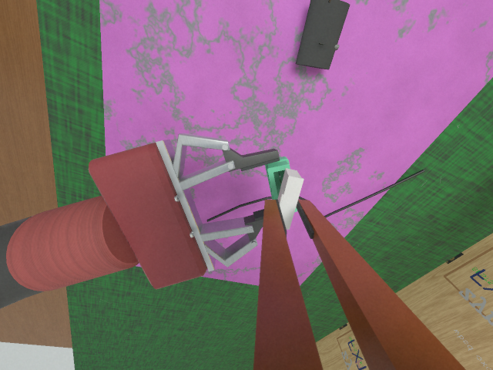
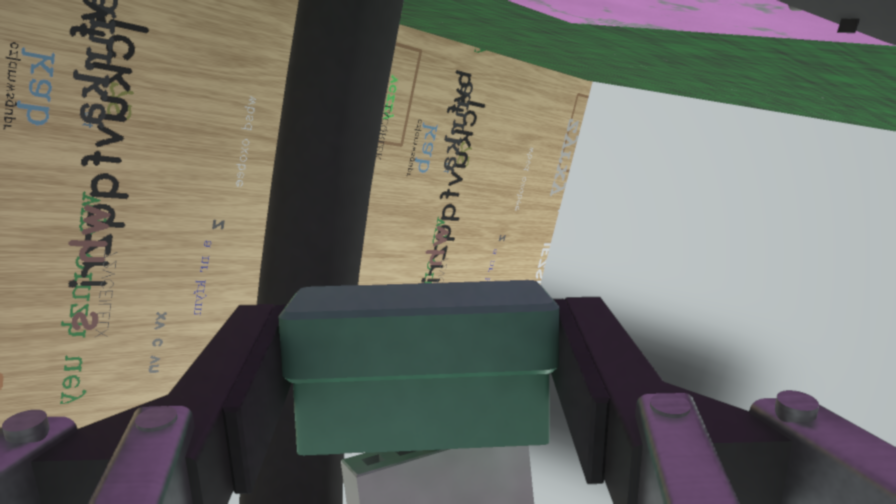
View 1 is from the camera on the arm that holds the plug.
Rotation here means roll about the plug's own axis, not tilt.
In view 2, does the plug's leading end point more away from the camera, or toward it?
toward
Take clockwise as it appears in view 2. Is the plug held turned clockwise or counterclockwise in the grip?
counterclockwise
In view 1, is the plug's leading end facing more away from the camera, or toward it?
away
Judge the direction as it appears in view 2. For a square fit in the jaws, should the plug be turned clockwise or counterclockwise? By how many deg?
11° clockwise
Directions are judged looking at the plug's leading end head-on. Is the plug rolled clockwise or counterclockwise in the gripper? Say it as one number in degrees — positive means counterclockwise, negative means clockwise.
11
